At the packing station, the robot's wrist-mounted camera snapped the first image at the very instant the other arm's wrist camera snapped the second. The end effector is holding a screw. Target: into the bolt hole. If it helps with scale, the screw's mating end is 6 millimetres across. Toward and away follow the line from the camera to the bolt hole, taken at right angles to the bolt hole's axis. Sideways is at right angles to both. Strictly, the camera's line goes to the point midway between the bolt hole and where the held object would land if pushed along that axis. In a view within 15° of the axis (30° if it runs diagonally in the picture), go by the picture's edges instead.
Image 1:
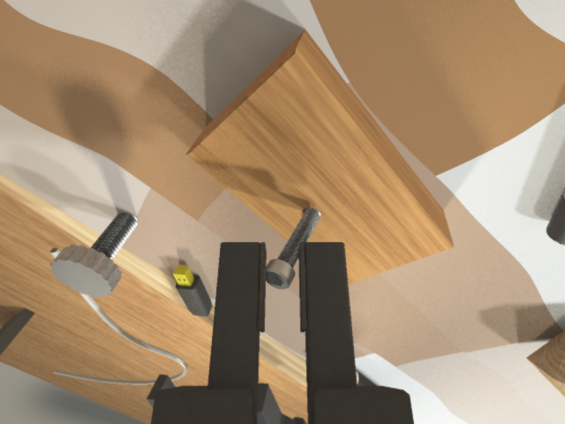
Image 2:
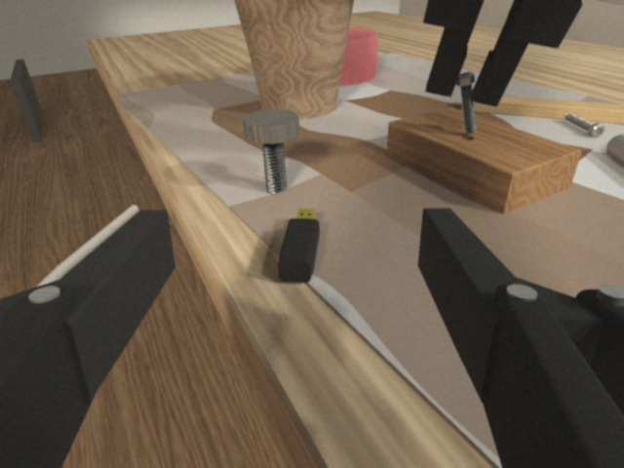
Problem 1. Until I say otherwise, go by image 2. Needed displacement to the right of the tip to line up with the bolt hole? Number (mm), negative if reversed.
-1.2

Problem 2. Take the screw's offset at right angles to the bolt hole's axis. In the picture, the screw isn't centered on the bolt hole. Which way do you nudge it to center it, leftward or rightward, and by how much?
Leftward, 1.2 mm

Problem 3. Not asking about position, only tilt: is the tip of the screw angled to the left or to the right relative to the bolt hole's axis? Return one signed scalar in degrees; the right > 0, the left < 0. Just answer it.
15

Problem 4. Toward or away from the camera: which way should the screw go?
Toward the camera

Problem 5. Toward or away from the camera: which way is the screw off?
Away from the camera
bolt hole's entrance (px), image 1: (309, 214)
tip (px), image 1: (313, 213)
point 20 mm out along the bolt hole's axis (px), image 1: (302, 254)
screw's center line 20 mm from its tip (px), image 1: (291, 251)
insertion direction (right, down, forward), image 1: [0.17, -0.67, 0.73]
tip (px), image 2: (471, 132)
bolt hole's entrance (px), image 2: (467, 138)
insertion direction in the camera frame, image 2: [0.03, 0.85, 0.53]
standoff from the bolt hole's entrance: 2.4 mm
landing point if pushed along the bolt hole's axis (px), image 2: (470, 136)
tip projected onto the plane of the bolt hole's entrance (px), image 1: (314, 209)
